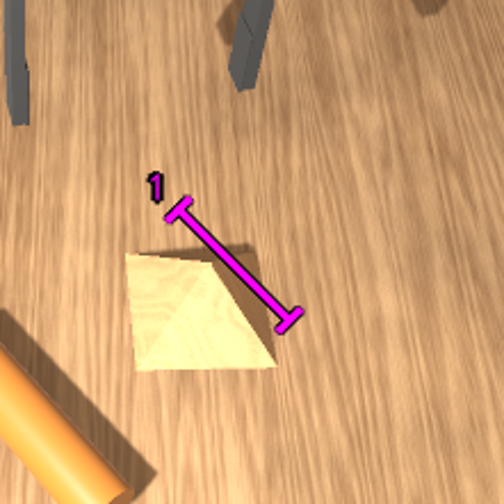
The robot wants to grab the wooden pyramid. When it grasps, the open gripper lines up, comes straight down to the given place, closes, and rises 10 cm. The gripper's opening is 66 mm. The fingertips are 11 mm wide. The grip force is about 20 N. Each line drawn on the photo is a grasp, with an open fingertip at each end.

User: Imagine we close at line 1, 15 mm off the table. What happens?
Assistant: It slips out of the fingers as they lift.
